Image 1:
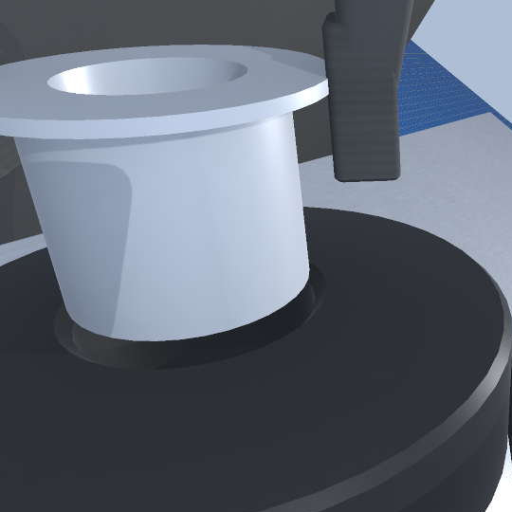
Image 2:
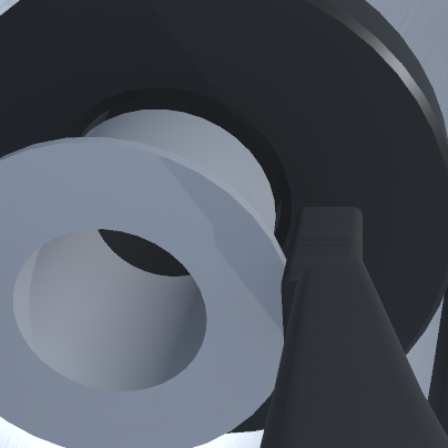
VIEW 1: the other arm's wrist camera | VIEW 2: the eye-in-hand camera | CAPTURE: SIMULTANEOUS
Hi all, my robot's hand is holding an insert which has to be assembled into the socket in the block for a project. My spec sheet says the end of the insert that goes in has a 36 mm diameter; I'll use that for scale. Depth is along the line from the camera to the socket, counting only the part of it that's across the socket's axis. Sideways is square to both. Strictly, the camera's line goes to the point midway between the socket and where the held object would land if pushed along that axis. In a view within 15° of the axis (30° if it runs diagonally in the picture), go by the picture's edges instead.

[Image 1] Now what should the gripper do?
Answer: It's lined up and straight, so slide it straight in.
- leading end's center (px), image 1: (193, 280)
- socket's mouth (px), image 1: (196, 296)
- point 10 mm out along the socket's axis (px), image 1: (185, 239)
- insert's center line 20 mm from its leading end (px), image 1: (168, 156)
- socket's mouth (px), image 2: (171, 202)
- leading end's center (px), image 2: (167, 211)
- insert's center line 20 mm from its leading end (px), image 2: (134, 271)
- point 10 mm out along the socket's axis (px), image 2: (156, 228)
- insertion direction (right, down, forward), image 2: [-0.02, -0.39, 0.92]
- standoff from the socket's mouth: 0.31 cm
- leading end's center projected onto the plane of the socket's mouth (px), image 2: (171, 203)
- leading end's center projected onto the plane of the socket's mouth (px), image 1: (196, 297)
